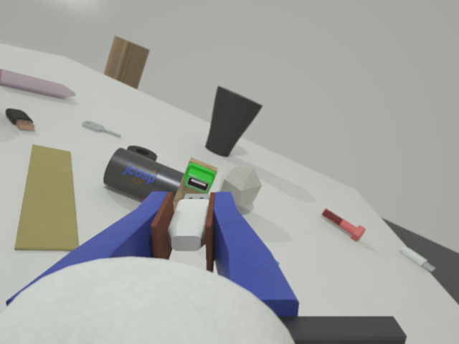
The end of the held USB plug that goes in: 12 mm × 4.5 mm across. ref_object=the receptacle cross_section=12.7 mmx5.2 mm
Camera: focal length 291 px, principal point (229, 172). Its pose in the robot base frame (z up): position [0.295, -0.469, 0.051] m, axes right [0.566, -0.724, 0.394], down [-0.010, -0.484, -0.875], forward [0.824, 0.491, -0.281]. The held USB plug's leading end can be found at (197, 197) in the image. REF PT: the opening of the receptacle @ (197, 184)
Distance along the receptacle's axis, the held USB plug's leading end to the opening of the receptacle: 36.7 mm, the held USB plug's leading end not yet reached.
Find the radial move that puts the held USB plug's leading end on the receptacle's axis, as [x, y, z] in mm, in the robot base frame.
[-0.2, 0.2, -7.1]
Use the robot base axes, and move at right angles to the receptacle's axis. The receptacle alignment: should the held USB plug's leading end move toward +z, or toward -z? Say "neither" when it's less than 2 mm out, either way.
-z
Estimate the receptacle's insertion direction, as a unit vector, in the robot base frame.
[0.77, 0.63, 0.00]
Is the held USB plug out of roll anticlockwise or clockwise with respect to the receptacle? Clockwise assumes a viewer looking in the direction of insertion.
anticlockwise
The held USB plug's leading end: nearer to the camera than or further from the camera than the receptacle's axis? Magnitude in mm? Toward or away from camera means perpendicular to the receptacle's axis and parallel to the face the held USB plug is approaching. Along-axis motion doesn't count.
nearer, 7.0 mm
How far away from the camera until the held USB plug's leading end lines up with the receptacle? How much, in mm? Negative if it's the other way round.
+7.0
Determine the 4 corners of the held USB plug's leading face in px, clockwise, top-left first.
(185, 193), (209, 193), (209, 201), (185, 201)
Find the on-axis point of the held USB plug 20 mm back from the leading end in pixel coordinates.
(193, 215)
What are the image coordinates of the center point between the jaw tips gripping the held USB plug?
(192, 216)
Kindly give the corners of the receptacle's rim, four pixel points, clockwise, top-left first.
(189, 176), (208, 184), (205, 191), (187, 184)
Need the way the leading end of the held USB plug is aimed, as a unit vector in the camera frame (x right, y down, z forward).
[0.00, -0.32, 0.95]
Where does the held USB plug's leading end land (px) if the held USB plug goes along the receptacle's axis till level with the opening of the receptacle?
(202, 174)
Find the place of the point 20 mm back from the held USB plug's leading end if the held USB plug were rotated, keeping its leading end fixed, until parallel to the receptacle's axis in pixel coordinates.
(193, 215)
